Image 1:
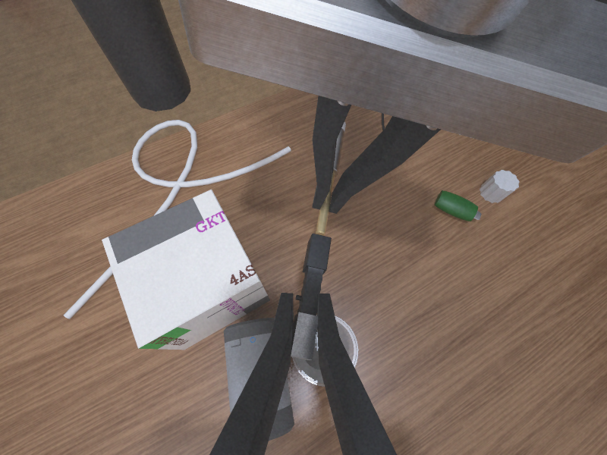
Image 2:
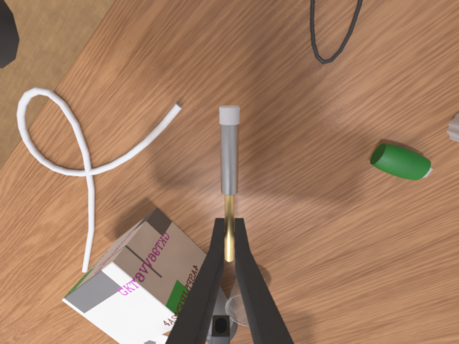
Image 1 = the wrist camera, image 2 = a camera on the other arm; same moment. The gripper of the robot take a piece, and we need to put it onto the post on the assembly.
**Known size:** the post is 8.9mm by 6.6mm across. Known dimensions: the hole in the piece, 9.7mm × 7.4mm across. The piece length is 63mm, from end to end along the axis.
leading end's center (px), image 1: (319, 239)
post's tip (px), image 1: (320, 234)
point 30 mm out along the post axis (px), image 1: (313, 274)
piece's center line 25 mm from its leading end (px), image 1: (312, 281)
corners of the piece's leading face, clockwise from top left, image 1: (312, 232), (331, 237), (326, 246), (307, 241)
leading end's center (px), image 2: (220, 325)
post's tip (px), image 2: (229, 258)
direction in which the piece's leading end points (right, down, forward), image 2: [0.00, -0.94, -0.35]
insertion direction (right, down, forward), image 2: [0.00, -0.94, -0.35]
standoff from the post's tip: 20.0 mm
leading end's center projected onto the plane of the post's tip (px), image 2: (220, 301)
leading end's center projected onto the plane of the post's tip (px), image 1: (324, 209)
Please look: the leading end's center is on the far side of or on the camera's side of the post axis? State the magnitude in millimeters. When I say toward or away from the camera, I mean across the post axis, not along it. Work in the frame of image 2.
35.7 mm to the camera's side
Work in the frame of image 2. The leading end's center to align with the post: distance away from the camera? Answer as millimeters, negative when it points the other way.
35.7
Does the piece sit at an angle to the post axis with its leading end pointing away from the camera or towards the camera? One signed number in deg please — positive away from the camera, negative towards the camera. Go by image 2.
0.0
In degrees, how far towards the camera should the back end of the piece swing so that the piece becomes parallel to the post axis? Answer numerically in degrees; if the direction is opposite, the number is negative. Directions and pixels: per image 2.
0.0
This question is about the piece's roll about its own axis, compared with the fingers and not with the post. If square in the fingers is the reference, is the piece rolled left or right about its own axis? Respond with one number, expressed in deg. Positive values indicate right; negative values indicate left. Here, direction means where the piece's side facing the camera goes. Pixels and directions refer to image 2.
10.0
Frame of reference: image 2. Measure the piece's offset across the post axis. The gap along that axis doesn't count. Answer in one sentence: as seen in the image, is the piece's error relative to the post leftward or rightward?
Its error is leftward.
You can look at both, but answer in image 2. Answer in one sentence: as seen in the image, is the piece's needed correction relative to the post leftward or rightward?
Its needed correction is rightward.
